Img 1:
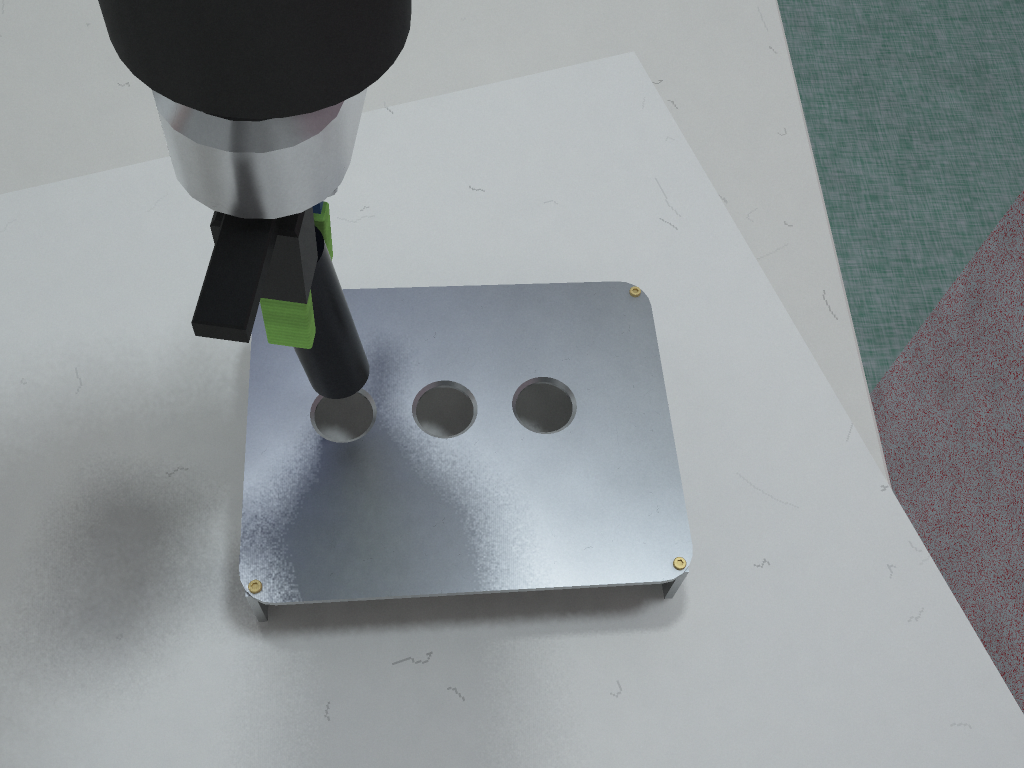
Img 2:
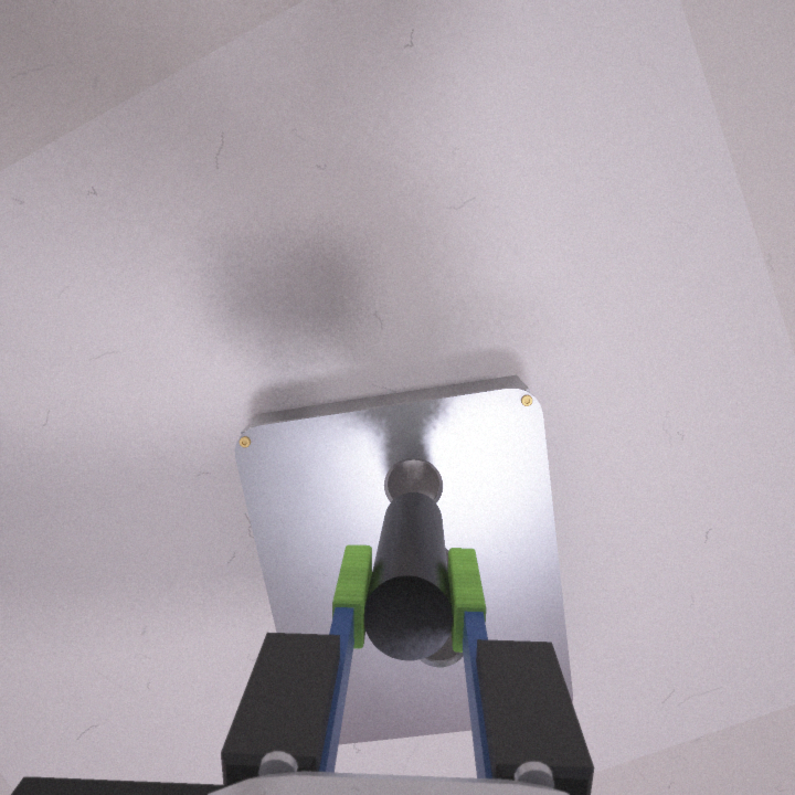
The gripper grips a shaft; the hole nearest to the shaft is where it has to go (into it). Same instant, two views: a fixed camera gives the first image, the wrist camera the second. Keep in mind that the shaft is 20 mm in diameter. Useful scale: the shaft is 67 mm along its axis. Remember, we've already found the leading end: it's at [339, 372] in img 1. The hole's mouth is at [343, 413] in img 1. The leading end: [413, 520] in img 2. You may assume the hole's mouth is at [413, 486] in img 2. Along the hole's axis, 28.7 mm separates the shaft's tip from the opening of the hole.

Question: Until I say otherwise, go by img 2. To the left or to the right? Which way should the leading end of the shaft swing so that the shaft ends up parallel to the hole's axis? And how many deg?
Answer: Left, 1°
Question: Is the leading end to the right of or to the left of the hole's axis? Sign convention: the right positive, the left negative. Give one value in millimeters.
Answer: 0.1
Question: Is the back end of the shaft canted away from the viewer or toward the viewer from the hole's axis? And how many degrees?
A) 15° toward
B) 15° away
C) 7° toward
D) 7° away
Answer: C
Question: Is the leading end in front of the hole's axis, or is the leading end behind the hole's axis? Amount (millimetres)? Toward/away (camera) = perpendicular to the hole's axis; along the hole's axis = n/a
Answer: Behind, 1.0 mm
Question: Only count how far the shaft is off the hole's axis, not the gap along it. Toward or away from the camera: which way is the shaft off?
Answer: Away from the camera
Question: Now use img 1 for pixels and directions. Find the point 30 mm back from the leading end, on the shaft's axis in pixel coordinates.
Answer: [318, 322]
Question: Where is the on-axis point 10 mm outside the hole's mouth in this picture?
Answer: [341, 399]
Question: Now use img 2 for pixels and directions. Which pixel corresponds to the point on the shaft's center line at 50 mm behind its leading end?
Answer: [409, 584]
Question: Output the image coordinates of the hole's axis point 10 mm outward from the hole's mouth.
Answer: [413, 496]
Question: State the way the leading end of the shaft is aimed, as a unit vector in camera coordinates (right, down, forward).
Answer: [0.05, -0.11, 0.99]
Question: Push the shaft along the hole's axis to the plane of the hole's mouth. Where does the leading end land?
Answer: [413, 488]
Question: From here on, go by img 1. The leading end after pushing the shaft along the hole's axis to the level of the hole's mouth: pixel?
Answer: [346, 413]
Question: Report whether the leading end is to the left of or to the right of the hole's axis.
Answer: Right
